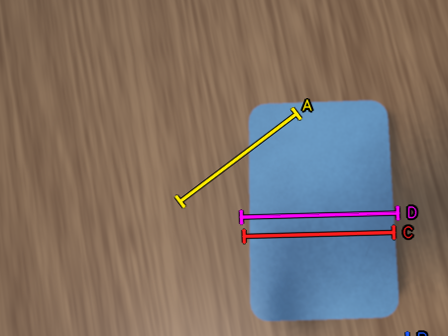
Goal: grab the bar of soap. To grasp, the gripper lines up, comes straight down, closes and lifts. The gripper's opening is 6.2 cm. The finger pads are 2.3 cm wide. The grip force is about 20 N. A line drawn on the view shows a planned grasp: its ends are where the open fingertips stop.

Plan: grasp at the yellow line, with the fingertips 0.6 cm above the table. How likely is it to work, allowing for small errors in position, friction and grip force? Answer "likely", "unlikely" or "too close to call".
unlikely
